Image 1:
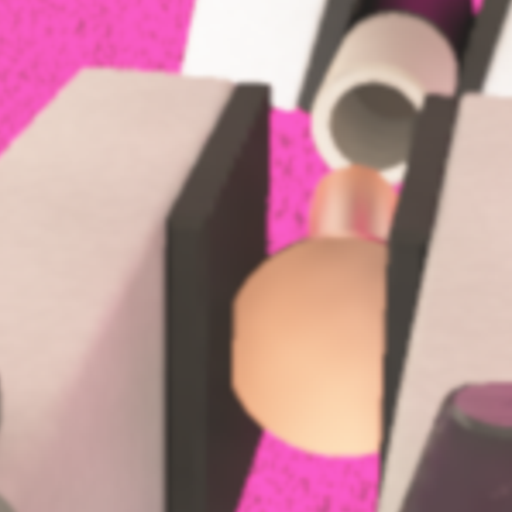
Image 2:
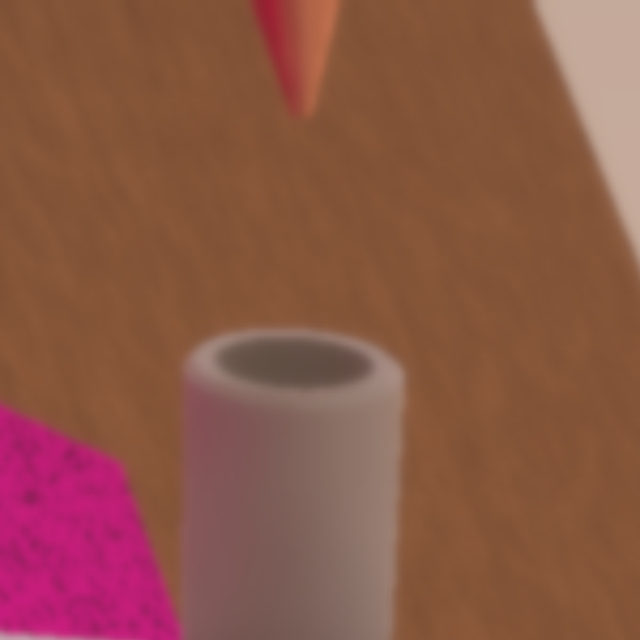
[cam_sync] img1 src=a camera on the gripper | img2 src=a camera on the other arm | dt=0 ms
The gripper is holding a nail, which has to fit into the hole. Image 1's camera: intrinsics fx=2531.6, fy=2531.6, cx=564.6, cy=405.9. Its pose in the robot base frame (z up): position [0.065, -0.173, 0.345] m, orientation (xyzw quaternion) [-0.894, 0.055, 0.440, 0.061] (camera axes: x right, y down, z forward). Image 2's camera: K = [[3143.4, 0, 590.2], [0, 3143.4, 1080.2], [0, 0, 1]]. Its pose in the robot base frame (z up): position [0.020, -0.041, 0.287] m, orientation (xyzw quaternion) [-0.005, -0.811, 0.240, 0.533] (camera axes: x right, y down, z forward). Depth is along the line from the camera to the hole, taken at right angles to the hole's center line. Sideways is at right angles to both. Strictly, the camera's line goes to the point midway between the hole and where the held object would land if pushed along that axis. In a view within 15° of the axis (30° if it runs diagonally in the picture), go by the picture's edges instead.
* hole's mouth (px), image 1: (375, 126)
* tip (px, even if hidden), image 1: (357, 175)
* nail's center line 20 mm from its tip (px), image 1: (350, 255)
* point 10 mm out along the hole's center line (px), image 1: (358, 169)
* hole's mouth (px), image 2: (294, 362)
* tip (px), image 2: (301, 113)
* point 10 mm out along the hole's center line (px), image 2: (301, 126)
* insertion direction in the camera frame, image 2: [-0.08, 0.85, 0.52]
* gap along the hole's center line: 10.4 mm
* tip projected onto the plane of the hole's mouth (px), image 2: (294, 360)
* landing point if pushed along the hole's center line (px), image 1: (375, 130)
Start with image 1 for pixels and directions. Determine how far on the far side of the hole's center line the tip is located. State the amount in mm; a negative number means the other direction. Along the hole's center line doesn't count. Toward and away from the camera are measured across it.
0.3
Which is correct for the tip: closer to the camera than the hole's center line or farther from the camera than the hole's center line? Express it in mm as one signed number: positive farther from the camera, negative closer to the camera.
0.3
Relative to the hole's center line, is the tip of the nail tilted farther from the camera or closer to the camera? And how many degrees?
6 deg farther
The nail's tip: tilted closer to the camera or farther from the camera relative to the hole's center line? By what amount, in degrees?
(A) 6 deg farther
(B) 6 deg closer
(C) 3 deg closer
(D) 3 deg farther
A
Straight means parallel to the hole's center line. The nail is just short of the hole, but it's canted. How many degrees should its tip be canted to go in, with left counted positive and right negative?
-4°
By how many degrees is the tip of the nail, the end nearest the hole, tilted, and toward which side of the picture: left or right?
4° to the left
